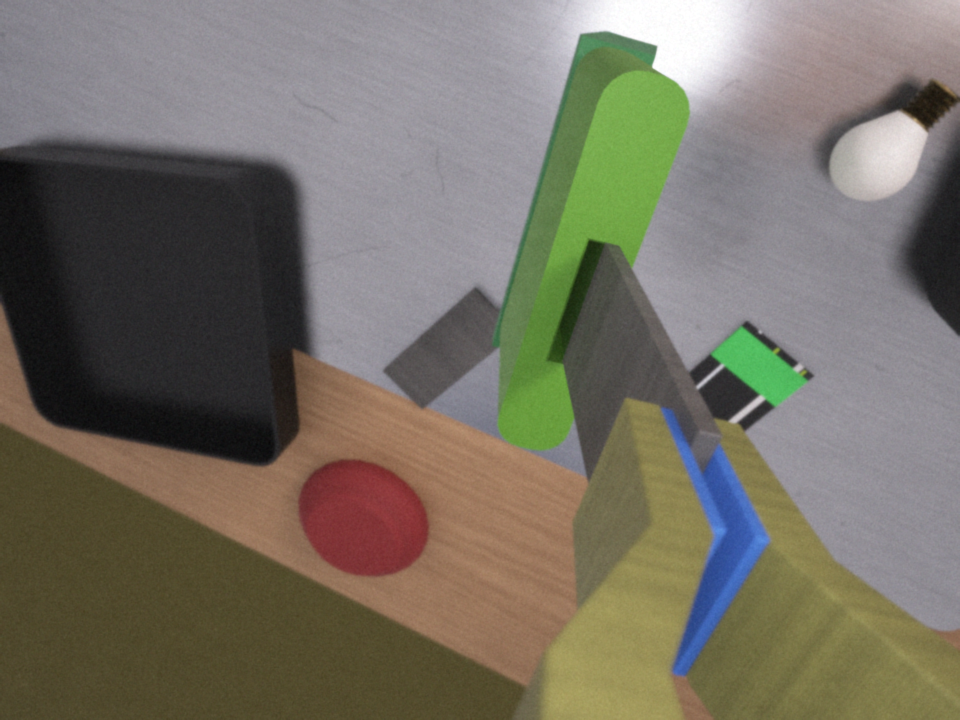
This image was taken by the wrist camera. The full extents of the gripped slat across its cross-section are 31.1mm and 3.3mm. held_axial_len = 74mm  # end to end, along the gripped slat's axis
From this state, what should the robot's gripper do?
Tilt the gripped slat's rear end 2° left, pivoting on its tip. Move the gripped slat 3.0 mm left. Then push it straight in.
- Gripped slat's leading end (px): (589, 305)
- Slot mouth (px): (576, 306)
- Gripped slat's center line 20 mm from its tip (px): (602, 344)
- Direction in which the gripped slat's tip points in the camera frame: [0.01, -0.47, 0.88]
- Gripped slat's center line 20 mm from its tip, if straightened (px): (599, 346)
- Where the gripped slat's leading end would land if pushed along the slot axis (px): (588, 302)
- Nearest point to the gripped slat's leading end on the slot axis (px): (577, 310)
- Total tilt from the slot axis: 2°
